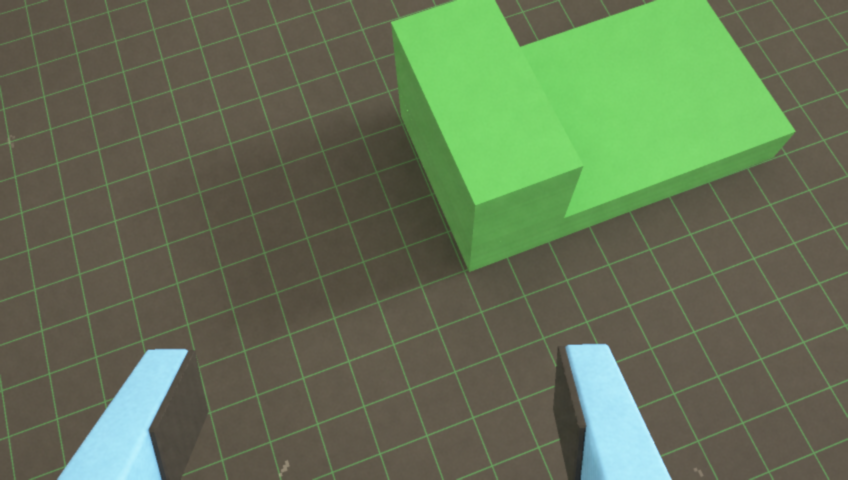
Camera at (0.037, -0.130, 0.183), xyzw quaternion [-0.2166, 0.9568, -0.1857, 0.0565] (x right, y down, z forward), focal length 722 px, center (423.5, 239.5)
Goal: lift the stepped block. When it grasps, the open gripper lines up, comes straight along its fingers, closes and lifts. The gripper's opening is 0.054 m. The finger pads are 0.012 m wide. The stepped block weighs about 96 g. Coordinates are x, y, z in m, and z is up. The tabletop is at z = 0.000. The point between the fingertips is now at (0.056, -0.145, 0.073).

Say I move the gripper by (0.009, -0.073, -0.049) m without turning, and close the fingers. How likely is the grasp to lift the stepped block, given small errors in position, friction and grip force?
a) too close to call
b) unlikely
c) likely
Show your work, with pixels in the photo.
Open fingertips: (387, 141) and (602, 137)
Their height above the table: 0.024 m
Way in: clear.
The fingers overlap it by 0.031 m from their tips.
Width at the pads: 0.034 m
Once gripped, the pads press on it head-on.
Weight: about 96 g
Center of mass: (552, 123)
The pads can hold that.
Answer: c

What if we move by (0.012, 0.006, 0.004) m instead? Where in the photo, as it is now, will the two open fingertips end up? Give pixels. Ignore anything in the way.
(102, 380) and (466, 376)

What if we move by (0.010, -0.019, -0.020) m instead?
(246, 288) and (530, 284)
